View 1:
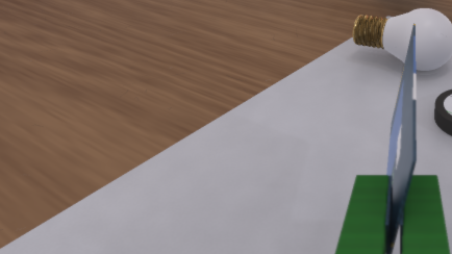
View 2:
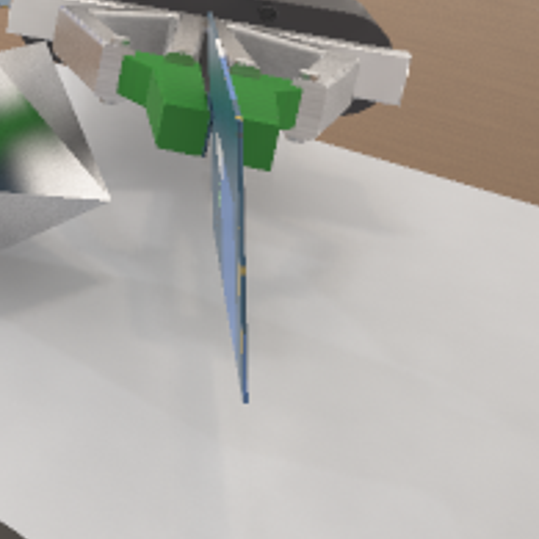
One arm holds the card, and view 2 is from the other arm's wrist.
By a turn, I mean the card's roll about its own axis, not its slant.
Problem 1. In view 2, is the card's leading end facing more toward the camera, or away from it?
Toward
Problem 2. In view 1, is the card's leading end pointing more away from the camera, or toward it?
Away
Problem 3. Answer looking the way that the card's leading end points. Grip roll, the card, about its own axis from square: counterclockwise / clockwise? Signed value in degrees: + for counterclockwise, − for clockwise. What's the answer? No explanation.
-11
